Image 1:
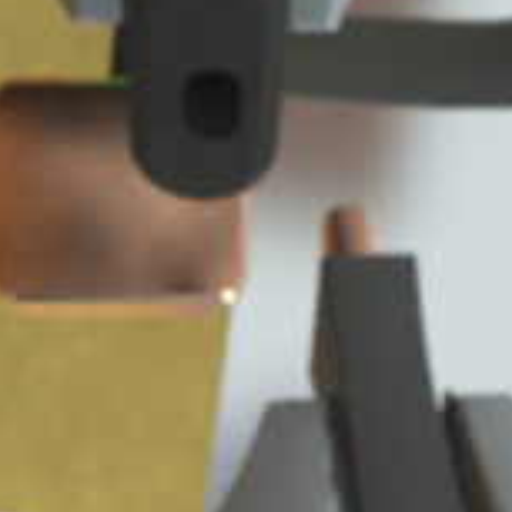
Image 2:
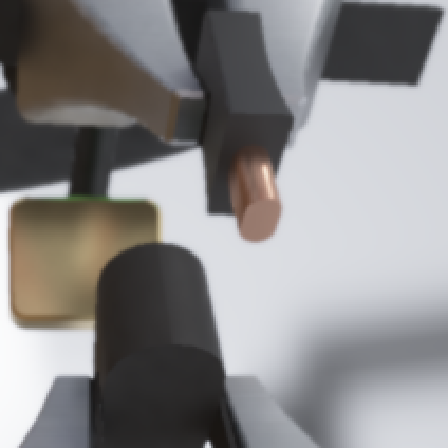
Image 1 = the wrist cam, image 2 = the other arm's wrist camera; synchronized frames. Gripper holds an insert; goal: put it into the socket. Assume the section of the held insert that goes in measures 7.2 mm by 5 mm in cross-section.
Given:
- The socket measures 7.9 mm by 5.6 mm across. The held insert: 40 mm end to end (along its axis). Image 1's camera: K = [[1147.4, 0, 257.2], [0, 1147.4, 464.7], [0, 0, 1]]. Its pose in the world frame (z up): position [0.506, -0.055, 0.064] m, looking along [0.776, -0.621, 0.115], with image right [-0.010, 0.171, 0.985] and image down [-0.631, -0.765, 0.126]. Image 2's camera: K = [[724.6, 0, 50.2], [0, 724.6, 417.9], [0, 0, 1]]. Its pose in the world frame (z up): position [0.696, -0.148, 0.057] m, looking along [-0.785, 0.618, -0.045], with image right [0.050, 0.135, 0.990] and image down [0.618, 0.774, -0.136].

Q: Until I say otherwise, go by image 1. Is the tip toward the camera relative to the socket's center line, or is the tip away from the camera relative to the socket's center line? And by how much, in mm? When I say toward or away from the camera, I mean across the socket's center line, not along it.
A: away, 13.7 mm
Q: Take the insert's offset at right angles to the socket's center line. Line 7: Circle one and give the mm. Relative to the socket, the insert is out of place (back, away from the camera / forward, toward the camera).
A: Back, away from the camera, 13.7 mm
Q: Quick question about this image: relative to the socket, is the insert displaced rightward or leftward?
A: It's displaced rightward.
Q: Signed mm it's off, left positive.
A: -11.9 mm
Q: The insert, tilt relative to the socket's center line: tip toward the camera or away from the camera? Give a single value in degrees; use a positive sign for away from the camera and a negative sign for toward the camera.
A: 1
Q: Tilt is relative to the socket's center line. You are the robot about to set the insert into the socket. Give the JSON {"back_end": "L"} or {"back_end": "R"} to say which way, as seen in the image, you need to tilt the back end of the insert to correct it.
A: {"back_end": "L"}
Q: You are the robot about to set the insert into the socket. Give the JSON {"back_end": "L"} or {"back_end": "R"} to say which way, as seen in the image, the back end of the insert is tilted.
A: {"back_end": "R"}
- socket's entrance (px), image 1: [211, 106]
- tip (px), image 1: [345, 230]
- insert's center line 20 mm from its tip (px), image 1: [370, 388]
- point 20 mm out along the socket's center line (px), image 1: [213, 267]
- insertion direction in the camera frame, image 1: [-0.03, -0.83, 0.56]
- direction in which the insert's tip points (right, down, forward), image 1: [-0.07, -0.81, 0.58]
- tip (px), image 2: [260, 221]
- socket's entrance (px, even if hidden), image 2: [149, 306]
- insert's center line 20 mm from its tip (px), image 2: [239, 133]
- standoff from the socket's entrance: 3.0 mm
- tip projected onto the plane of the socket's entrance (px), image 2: [264, 237]
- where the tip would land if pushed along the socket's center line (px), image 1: [343, 209]
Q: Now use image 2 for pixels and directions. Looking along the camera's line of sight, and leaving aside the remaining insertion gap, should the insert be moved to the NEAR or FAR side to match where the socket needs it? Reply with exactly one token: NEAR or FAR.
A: FAR
